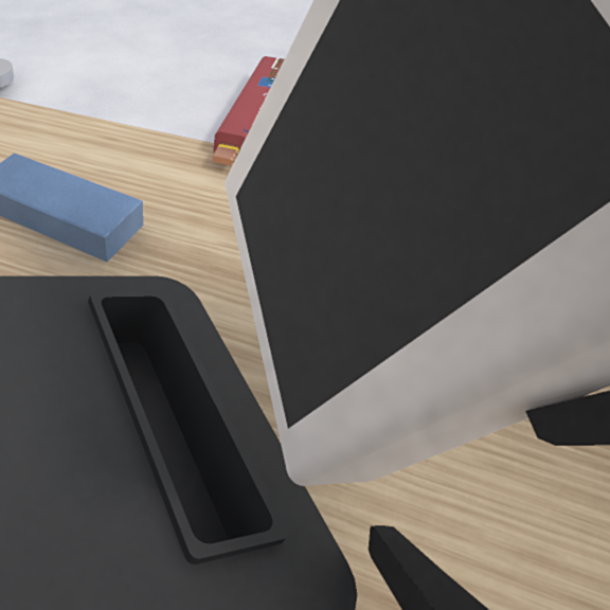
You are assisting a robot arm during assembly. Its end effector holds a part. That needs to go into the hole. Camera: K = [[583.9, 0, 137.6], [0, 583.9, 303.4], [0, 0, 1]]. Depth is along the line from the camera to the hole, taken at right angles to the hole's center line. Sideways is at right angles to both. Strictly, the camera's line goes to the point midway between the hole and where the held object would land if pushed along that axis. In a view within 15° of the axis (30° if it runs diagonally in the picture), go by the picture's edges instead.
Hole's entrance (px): (175, 397)
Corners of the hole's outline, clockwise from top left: (98, 297), (160, 295), (277, 528), (198, 546)
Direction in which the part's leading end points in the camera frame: [-0.19, 0.48, 0.86]
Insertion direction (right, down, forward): [-0.27, 0.72, 0.63]
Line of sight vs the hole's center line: 44.0°
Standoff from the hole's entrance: 30.4 mm
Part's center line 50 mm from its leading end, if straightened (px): (446, 59)
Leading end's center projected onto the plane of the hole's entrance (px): (231, 408)
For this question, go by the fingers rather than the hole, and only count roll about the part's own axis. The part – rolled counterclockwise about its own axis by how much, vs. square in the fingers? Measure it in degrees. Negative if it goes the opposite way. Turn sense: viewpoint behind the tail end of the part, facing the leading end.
-9.0
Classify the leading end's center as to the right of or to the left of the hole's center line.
Right
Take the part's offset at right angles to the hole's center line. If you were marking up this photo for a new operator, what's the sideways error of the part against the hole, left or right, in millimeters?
Right, 12.1 mm
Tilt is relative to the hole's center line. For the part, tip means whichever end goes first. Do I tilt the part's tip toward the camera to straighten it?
Yes.
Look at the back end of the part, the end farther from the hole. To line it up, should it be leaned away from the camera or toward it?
Away
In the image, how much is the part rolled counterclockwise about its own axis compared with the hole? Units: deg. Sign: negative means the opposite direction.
-8.6
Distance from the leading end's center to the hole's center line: 13.4 mm
